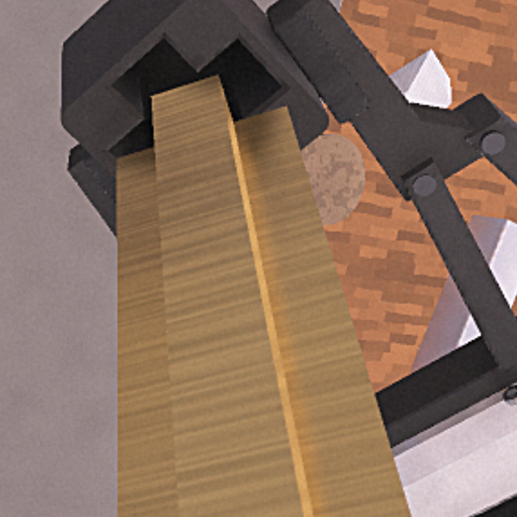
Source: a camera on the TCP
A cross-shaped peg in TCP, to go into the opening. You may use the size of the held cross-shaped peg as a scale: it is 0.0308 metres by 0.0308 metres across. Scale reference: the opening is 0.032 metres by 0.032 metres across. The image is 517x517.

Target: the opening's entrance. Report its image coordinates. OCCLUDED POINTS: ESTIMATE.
(194,121)

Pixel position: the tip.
(209,158)

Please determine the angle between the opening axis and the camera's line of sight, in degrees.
23 deg

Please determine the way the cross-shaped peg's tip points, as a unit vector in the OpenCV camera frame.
[0.08, -0.54, 0.84]

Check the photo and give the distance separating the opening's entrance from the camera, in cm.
22.5 cm

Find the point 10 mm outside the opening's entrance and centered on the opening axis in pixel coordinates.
(199,142)

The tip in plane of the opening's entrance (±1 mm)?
no

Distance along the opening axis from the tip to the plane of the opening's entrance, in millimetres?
13.8 mm

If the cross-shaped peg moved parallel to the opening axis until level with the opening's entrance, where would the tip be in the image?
(201,128)

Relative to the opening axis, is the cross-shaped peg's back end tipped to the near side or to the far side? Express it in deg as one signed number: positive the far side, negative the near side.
1

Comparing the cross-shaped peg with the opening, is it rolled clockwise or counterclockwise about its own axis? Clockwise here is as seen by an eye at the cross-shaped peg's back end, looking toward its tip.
clockwise

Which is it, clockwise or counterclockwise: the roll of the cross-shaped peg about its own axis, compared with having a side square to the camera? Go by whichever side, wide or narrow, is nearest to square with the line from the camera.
counterclockwise

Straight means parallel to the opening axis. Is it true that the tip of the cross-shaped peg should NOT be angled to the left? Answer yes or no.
no

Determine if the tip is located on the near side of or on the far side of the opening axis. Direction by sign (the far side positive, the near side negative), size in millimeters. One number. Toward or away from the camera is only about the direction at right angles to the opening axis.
1.8

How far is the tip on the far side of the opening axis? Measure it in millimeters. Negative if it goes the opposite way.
1.8

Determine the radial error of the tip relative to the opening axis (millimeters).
2.1 mm
